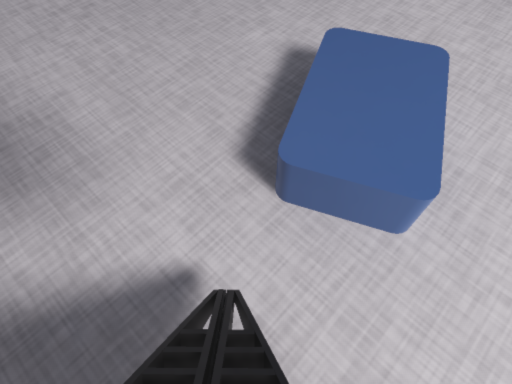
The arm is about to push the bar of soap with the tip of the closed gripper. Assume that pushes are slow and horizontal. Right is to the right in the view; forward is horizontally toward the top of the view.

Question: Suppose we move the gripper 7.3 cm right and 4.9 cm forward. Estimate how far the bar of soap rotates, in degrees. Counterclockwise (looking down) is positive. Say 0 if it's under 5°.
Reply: 21

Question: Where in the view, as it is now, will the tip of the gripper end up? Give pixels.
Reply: [422, 165]

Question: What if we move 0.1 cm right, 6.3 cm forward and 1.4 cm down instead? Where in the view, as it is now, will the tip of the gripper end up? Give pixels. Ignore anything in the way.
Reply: [239, 160]
